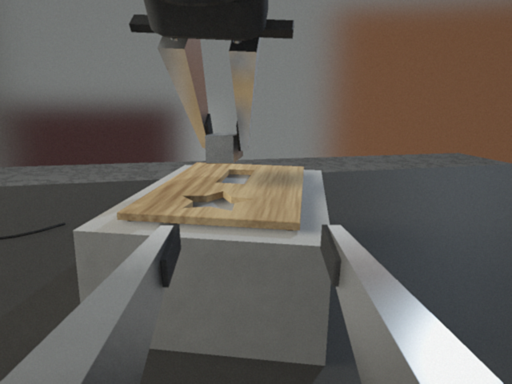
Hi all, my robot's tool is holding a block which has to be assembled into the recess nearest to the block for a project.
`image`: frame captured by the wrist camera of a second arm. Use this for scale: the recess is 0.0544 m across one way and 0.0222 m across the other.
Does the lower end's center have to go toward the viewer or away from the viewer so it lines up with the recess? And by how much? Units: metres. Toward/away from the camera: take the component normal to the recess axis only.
Can't tell exactly from this view: probably between 0.0100 m away and 0.0270 m away. I'd look again from closer, or from another side.

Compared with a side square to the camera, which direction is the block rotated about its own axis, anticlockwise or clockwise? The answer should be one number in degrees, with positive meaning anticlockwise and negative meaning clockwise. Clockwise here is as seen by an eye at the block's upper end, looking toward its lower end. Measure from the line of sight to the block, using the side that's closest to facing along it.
-10

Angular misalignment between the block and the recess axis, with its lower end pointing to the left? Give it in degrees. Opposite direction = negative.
-1

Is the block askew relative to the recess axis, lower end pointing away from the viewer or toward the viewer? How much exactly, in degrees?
4 degrees toward

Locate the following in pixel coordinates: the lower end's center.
(226, 160)

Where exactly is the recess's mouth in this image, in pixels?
(236, 175)

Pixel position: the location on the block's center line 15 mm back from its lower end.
(225, 140)

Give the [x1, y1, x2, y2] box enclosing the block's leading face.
[207, 156, 242, 163]

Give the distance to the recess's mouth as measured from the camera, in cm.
32.1 cm

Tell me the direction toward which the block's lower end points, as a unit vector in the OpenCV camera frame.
[0.01, 0.98, 0.19]

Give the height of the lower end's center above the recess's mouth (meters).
0.0149

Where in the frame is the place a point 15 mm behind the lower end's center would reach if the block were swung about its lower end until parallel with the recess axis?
(226, 140)

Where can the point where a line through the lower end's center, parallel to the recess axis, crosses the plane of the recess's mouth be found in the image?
(226, 179)

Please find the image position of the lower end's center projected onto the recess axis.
(236, 157)
